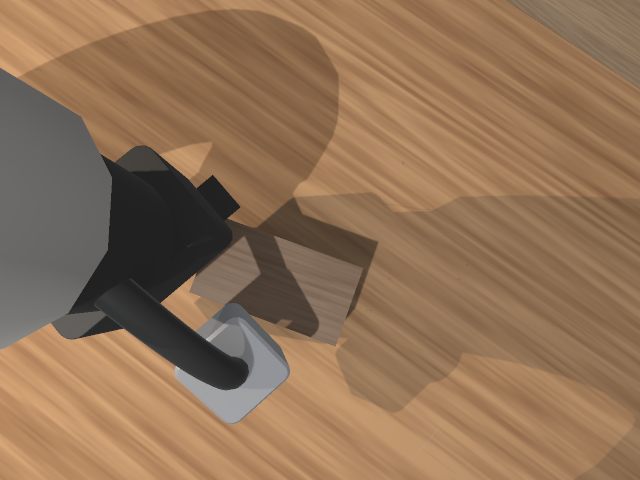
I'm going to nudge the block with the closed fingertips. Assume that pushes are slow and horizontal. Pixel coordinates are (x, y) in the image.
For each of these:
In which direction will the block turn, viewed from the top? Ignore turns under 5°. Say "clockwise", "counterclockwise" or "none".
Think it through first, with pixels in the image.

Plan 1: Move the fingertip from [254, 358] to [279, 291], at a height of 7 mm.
Center of mass: [280, 280]
Looking along the push, its line passes 1 mm right of the center of mass.
That leaves almost no lever to turn it.
Answer: none
